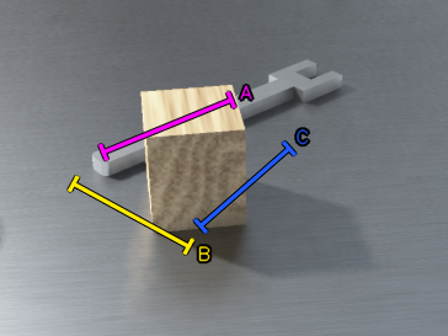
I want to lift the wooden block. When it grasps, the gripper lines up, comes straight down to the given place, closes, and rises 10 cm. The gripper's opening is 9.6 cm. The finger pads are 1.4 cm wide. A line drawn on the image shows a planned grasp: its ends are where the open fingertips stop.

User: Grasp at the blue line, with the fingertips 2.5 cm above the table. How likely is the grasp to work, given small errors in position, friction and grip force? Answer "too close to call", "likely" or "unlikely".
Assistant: unlikely
